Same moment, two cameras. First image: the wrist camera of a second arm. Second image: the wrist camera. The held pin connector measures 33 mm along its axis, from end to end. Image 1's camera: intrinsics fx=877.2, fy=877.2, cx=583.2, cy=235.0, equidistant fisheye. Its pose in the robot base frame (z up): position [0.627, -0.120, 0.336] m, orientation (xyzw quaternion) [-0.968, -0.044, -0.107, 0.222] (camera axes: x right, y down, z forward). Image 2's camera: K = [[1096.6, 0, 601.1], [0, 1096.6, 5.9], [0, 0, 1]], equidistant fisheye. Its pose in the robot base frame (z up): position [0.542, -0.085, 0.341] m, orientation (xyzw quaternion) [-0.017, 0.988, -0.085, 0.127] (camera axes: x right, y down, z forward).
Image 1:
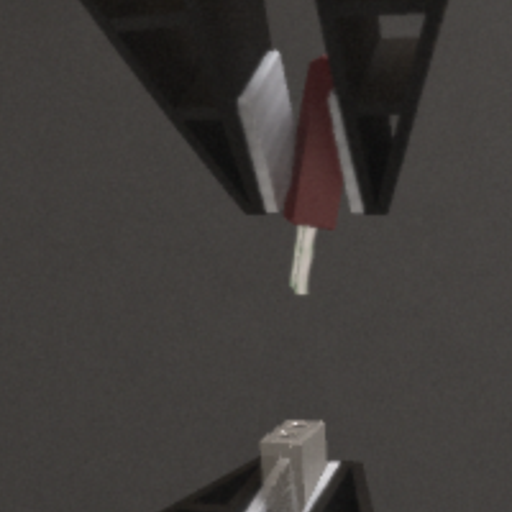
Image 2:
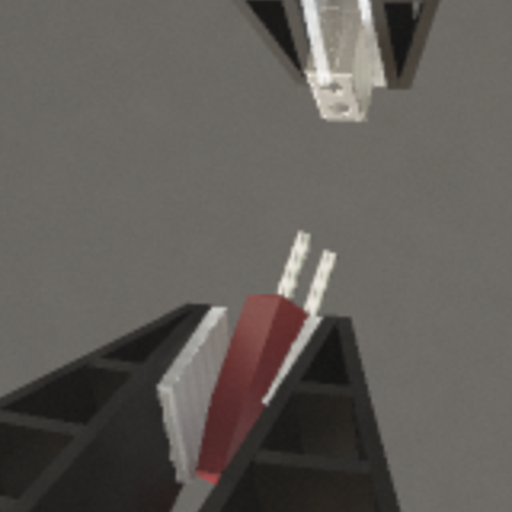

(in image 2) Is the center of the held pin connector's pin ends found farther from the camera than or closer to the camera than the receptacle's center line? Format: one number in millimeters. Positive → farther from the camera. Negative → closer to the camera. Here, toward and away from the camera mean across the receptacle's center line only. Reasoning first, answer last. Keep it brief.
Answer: Image 2: tip at (318, 245), receptacle at (336, 99)
Image 1: tip at (298, 290), receptacle at (293, 429)
Let g be the gap along the axis, d the offset away from image 2's camera, and s the offset to the right in image 2
s ≈ 1.2 mm
In image 2 it looks 18.8 mm out along the axis: 0.85 g + 0.53 d = 18.8
In image 1 it looks 1.6 mm across the axis (right is positive): 0.61 d - 0.8 s = 1.6
Solving: g = 19.5 mm, d = 4.2 mm
So: 4.2
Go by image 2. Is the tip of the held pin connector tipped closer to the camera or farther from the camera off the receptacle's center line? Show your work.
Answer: If it were straight, the held pin connector would be seen about 66° from end-on
It's seen about 70° from end-on
Its back end leans 70 - 66 = 4° farther from the camera, so its tip points closer to the camera
So: Closer
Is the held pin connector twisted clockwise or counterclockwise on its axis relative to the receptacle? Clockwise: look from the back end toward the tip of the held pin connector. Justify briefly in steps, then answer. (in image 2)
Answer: Across its tip, its midline runs from (300, 232) to (334, 258)
Matched to the receptacle, that would run from (311, 233) to (324, 257)
So it's rolled about 28° counterclockwise
So: Counterclockwise
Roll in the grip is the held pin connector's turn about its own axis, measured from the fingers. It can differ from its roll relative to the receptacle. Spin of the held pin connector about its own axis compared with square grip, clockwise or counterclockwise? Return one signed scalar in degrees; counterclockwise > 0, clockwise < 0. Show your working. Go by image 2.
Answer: Across its tip, its midline runs from (300, 232) to (334, 258)
Square in the fingers, that would run from (311, 233) to (324, 256)
So it's rolled about 28° counterclockwise
So: 28
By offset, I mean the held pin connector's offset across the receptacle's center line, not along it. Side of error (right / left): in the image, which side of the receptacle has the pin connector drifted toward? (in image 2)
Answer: Right
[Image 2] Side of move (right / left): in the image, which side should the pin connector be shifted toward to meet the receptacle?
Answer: Left
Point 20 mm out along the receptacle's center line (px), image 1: (287, 289)
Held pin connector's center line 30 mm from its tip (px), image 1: (331, 83)
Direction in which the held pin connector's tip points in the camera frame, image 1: [-0.17, 0.98, 0.03]
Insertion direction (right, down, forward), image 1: [-0.01, 1.00, 0.05]
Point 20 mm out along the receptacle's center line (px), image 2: (310, 233)
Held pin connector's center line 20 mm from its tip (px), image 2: (268, 389)
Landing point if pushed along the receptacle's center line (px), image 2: (341, 117)
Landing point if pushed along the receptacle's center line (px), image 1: (303, 421)
